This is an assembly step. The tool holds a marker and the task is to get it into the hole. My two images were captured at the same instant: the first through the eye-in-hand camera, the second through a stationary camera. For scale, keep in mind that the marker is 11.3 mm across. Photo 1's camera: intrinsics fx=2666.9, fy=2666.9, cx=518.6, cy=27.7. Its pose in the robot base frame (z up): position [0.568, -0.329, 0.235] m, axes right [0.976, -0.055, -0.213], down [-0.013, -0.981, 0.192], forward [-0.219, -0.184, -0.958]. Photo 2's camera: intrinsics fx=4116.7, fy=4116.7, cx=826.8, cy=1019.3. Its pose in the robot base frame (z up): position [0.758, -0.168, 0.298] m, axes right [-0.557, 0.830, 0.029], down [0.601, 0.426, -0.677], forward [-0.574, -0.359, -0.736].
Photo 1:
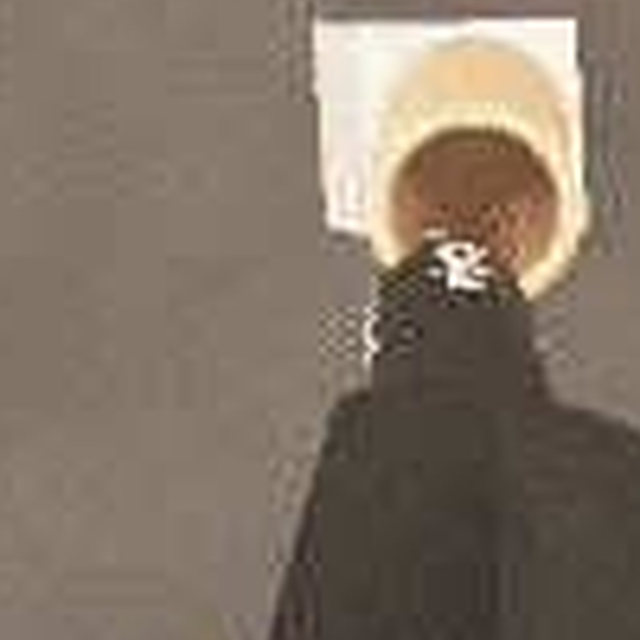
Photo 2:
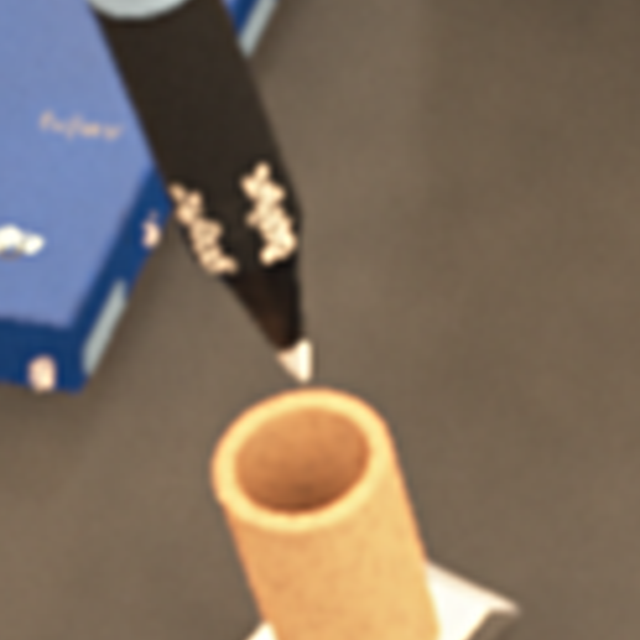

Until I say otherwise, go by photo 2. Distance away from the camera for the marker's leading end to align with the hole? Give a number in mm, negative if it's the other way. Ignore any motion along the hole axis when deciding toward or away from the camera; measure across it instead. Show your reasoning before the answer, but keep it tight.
Photo 2: leading end at (301, 375), hole at (301, 461)
Photo 1: leading end at (437, 236), hole at (473, 208)
Let g be the gap along the axis, d the offset away from photo 2's camera, and s the offset to the right in photo 2
s ≈ 2.6 mm
In photo 2 it looks 7.9 mm out along the axis: 0.66 g + 0.75 d = 7.9
In photo 1 it looks -2.8 mm across the axis (right is positive): -0.59 d - 0.81 s = -2.8
Solving: g = 10.6 mm, d = 1.2 mm
Answer: -1.2

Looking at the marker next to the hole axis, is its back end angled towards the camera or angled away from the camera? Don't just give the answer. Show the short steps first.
Leading end at (301, 375)
50 mm back along its center line: (165, 21)
If it were straight, that would be at (183, 2)
The difference has a component of 12.3 px towards the camera
At about 8.02 px/mm, that's 12.3 / 8.02 = 1.5 mm
Its back end leans asin(1.5 / 50) = 2° that way, so its leading end points away from the camera
Answer: Towards

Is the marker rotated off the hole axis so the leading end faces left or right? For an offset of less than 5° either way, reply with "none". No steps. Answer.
none
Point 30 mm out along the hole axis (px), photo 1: (474, 315)
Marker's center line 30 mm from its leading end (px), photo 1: (454, 353)
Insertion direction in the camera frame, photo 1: [-0.02, -0.18, 0.98]
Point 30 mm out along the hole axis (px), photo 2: (235, 257)
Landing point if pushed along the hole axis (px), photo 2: (324, 444)
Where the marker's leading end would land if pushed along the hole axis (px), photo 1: (439, 201)

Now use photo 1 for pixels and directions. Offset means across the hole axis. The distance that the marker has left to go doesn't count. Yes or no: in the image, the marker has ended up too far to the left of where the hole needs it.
Yes

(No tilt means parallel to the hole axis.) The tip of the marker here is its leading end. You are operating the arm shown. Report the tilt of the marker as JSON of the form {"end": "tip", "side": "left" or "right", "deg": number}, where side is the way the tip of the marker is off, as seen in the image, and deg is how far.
{"end": "tip", "side": "left", "deg": 3}

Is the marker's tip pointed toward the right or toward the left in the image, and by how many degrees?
Toward the left, 3°
